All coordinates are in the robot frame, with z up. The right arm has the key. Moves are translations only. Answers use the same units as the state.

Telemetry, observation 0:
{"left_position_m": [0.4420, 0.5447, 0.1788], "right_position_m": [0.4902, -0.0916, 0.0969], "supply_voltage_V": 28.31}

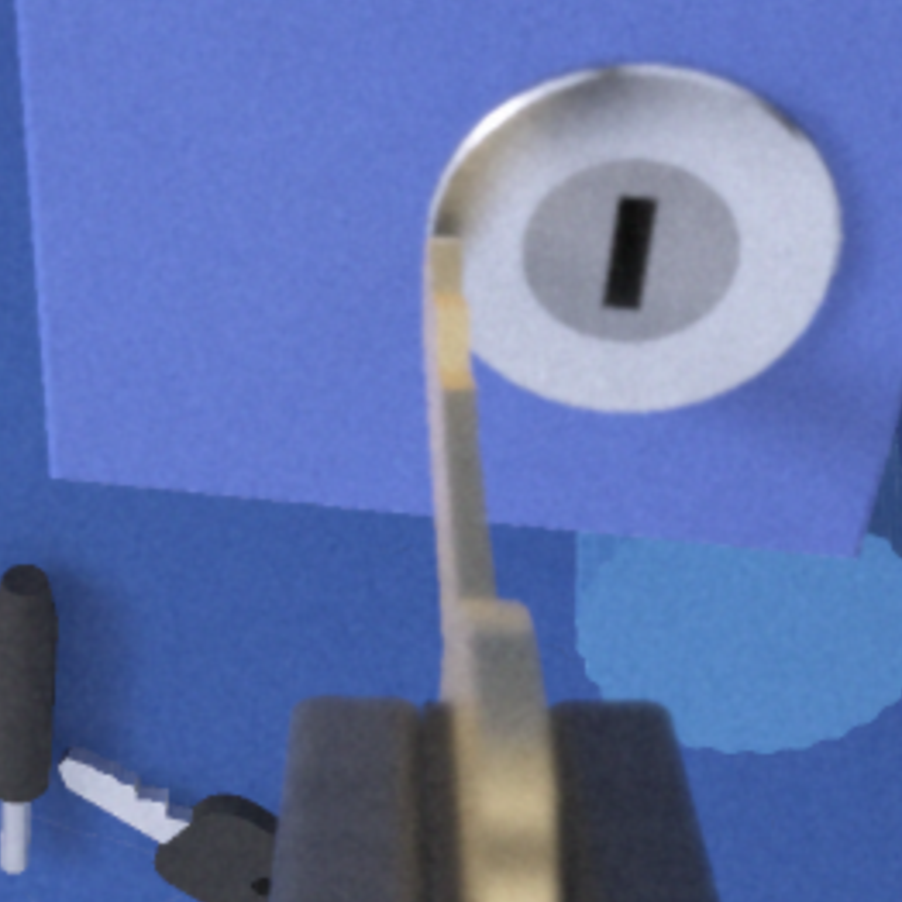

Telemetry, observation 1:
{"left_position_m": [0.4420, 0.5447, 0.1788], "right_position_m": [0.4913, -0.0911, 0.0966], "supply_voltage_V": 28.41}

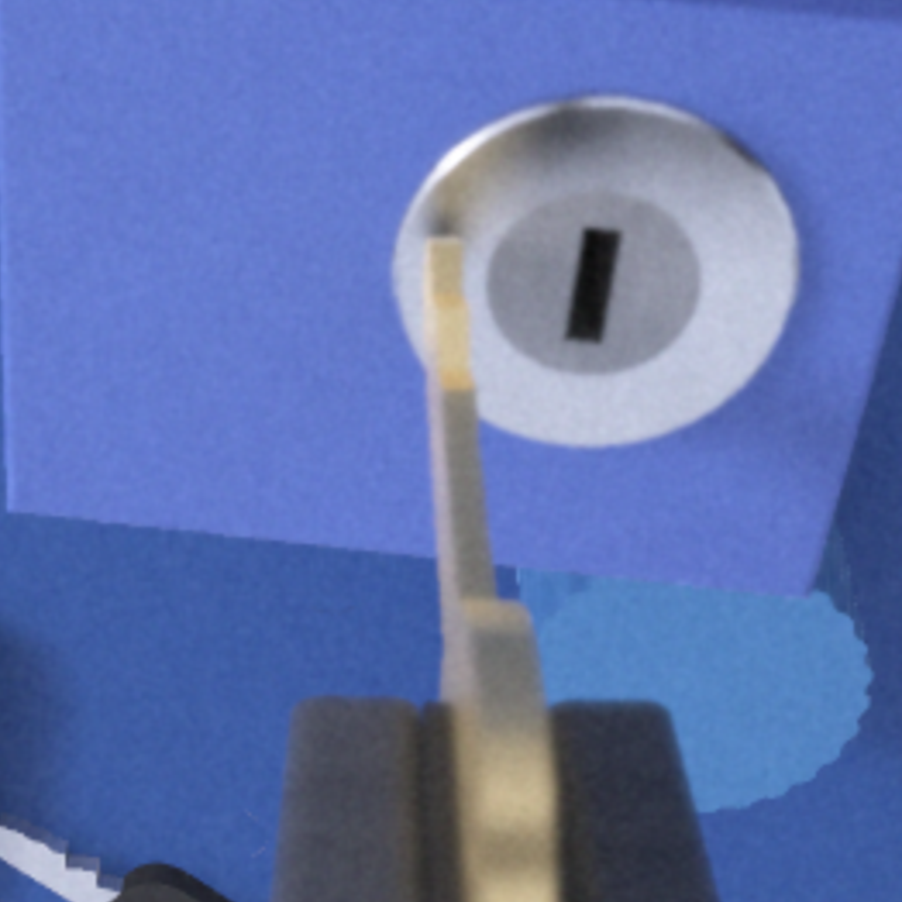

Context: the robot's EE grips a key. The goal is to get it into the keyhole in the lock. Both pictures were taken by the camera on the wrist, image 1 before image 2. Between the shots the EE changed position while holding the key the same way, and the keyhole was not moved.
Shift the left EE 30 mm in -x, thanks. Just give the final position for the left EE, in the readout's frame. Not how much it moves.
[0.4120, 0.5447, 0.1788]

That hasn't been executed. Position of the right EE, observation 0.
[0.4902, -0.0916, 0.0969]

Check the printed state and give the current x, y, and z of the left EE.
[0.4420, 0.5447, 0.1788]
